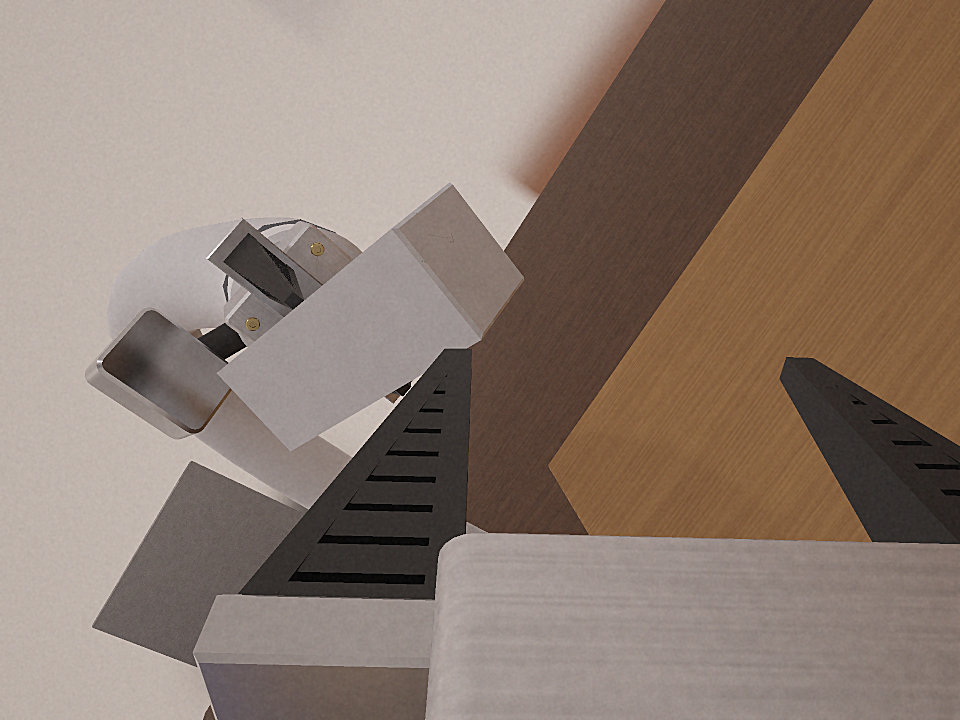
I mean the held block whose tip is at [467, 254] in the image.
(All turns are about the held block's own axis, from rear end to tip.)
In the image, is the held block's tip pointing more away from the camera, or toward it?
Toward
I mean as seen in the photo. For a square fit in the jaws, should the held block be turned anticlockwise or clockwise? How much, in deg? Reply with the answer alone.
15 deg anticlockwise
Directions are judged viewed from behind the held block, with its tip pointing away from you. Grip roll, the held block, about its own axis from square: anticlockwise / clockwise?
Anticlockwise
